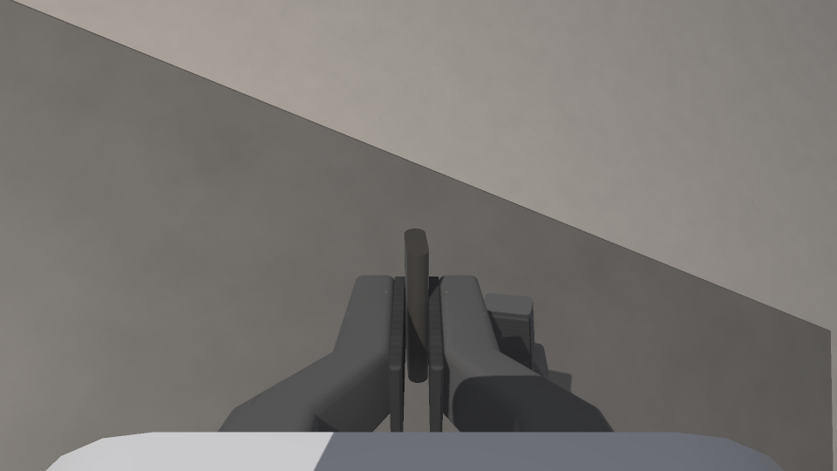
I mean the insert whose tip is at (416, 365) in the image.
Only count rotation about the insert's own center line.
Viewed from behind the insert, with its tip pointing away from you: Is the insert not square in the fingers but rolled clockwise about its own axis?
no

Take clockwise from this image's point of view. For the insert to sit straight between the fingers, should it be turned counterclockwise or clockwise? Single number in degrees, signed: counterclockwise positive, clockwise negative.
-4
